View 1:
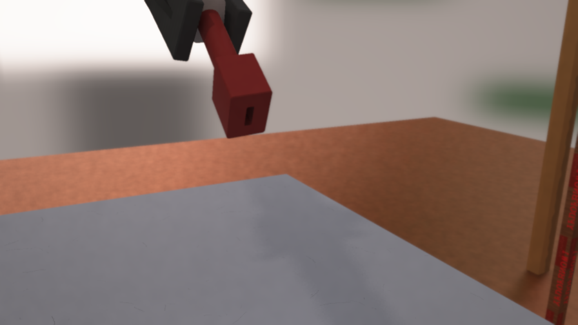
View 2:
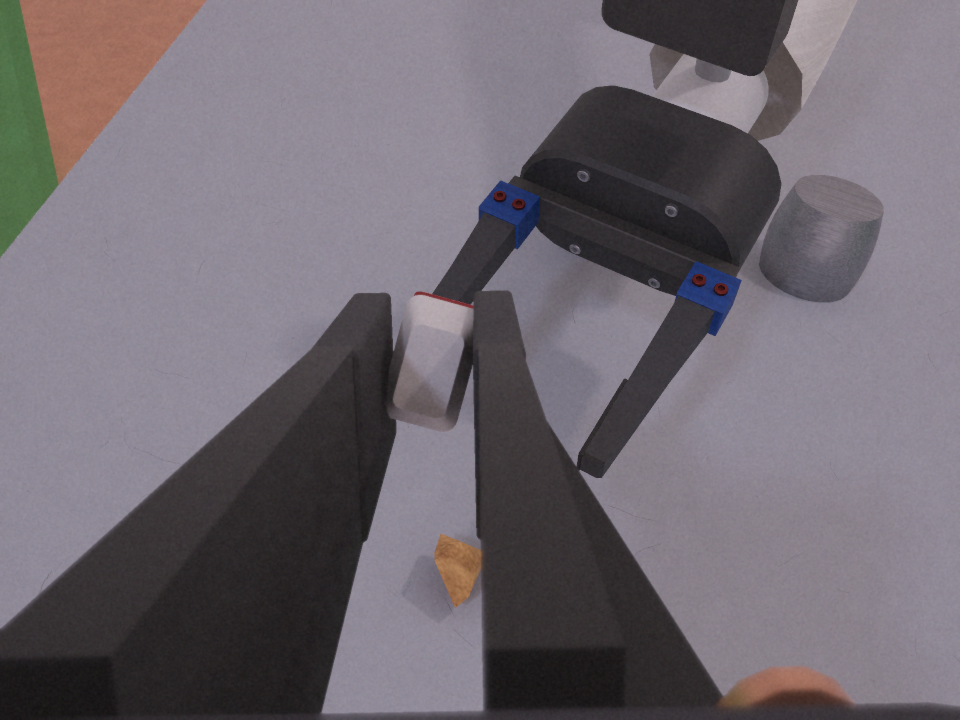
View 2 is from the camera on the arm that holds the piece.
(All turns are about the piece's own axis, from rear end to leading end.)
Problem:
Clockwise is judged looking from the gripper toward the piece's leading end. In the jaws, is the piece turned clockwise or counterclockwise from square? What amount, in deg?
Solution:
clockwise, 16.4 degrees
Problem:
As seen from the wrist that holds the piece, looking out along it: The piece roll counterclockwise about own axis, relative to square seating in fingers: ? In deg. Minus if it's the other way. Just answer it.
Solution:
-16.4
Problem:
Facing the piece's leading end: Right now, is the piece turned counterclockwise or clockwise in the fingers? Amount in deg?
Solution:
counterclockwise, 16.4 degrees
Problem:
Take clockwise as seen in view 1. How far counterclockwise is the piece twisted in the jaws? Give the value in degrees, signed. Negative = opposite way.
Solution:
16.4
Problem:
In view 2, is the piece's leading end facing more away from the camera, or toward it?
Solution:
away
